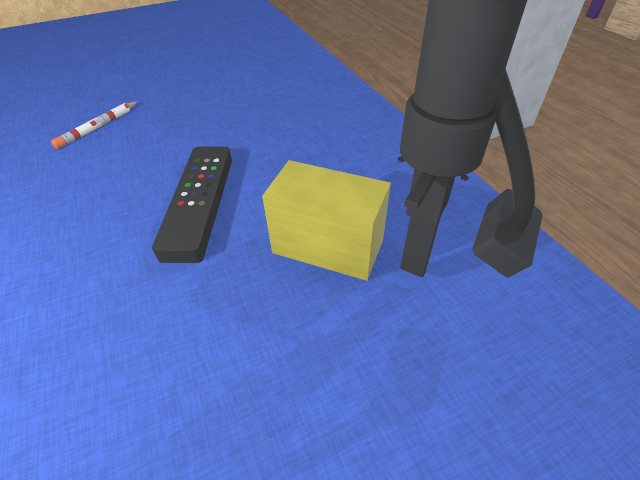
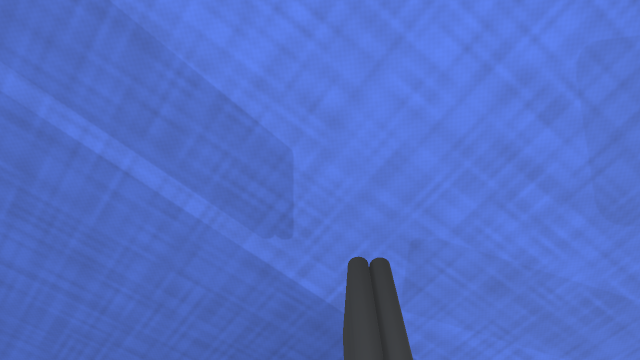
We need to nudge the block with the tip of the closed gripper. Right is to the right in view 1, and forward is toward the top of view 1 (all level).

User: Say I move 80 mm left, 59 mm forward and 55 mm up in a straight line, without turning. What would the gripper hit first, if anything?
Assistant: The block
